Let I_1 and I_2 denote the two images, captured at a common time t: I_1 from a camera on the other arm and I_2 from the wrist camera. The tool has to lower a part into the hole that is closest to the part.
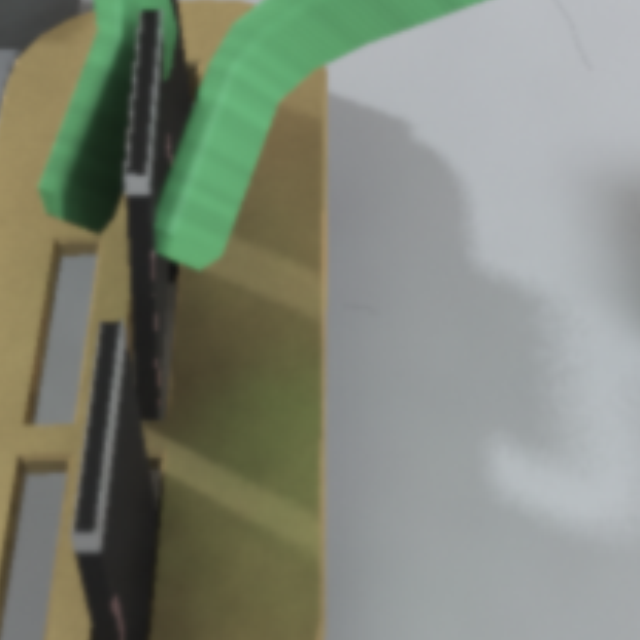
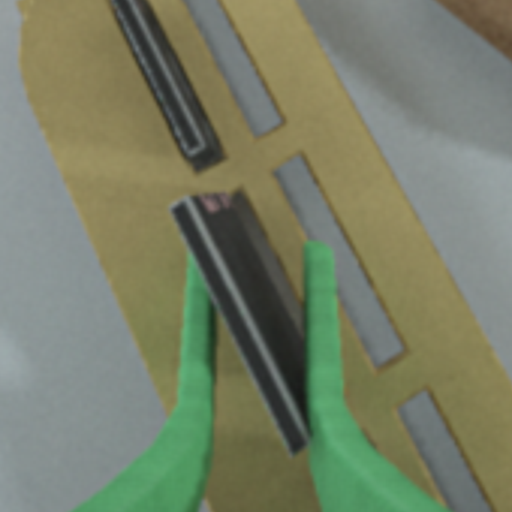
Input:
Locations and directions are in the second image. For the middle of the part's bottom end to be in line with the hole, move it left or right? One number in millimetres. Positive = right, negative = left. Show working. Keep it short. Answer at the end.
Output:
Leading end at [265, 284], hole at [275, 297]
Gap along the axis ≈ 0.6 mm
Pushed straight in, it lands at [265, 284]
Its miss has a component of 10.2 px left
Scale that way ≈ 7.91 px/mm
Offset = 10.2 / 7.91 = 1.3 mm
Answer: 1.3
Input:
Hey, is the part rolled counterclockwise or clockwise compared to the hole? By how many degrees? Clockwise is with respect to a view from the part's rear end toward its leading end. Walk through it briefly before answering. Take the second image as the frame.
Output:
Across its leading end, its midline runs from [219, 195] to [314, 380]
Matched to the hole, that would run from [220, 194] to [313, 381]
So it's rolled about 1° counterclockwise
Answer: Counterclockwise, 1°
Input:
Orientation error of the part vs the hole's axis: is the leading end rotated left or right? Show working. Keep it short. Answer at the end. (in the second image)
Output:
Leading end at [265, 284]
30 mm back along its center line: [238, 318]
If it were straight, that would be at [266, 311]
The difference has a component of 28.4 px left
At about 10.33 px/mm, that's 28.4 / 10.33 = 2.7 mm
Its rear end leans asin(2.7 / 30) = 5° that way, so its leading end points right
Answer: Right
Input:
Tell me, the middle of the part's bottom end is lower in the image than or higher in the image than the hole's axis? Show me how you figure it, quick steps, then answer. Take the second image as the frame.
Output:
Leading end at [265, 284], hole at [275, 297]
Gap along the axis ≈ 0.6 mm
Pushed straight in, it lands at [265, 284]
Its miss has a component of 12.5 px up in the image
Scale that way ≈ 8.88 px/mm
Offset = 12.5 / 8.88 = 1.4 mm
Answer: Higher
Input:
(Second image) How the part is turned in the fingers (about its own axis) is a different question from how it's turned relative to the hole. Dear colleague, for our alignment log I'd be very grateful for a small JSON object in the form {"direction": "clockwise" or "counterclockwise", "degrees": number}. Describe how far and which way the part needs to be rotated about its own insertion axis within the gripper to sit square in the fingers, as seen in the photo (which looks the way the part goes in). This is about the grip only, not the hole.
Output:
{"direction": "clockwise", "degrees": 30}
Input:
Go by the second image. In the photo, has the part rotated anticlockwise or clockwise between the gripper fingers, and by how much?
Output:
It has rotated 30° anticlockwise between the fingers.
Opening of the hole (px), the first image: [152, 322]
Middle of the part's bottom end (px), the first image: [154, 330]
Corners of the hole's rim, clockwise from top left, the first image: [141, 236], [181, 235], [164, 416], [120, 418]
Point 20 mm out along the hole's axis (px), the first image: [127, 174]
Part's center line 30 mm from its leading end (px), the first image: [144, 104]
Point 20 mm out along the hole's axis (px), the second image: [278, 315]
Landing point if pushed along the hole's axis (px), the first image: [155, 334]
